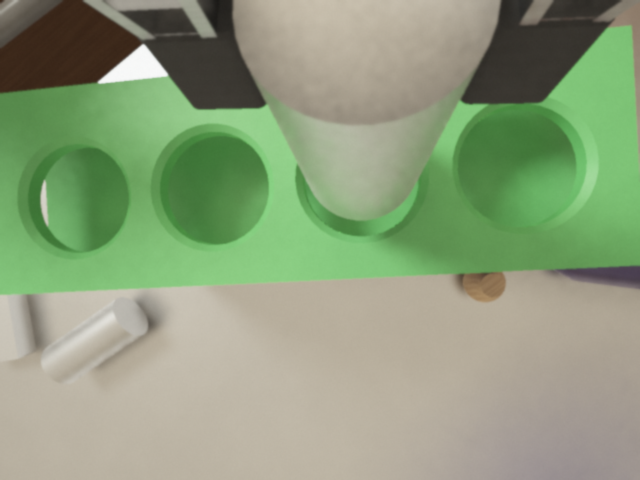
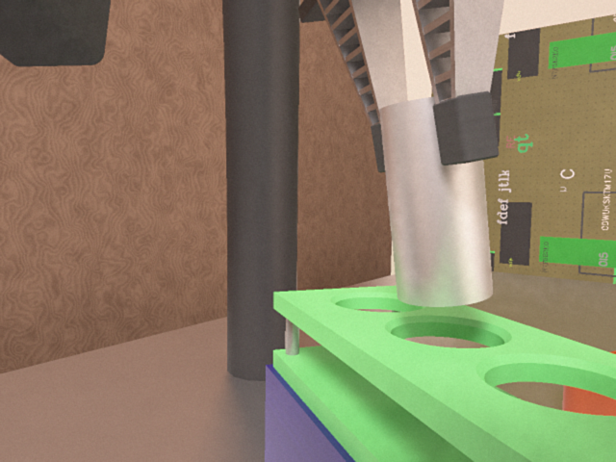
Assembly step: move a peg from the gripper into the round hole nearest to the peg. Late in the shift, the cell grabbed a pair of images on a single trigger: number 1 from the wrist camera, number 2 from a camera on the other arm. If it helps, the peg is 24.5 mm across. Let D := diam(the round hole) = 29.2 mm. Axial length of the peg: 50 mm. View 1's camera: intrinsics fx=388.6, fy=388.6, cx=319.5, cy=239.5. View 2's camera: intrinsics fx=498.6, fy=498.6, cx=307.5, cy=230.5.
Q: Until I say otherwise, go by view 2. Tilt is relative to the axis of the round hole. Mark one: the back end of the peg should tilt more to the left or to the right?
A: right

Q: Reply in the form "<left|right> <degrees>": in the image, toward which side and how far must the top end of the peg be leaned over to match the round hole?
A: right 6

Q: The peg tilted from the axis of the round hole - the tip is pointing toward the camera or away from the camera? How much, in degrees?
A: away, 4 degrees
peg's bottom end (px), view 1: [361, 165]
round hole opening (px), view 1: [361, 176]
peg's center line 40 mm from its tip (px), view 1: [361, 59]
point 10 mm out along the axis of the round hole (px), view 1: [360, 169]
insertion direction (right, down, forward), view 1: [0.11, -0.01, 0.99]
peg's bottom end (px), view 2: [443, 293]
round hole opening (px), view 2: [446, 329]
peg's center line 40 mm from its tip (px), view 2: [431, 141]
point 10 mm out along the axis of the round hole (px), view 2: [447, 292]
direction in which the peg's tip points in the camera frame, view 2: [0.11, 0.99, 0.11]
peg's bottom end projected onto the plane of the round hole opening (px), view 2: [442, 330]
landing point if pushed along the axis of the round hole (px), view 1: [361, 172]

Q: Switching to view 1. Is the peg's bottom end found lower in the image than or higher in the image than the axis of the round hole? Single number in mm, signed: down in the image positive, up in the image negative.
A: -1

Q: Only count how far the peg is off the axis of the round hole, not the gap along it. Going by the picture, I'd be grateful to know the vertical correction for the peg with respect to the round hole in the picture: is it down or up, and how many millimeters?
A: Down, 1 mm
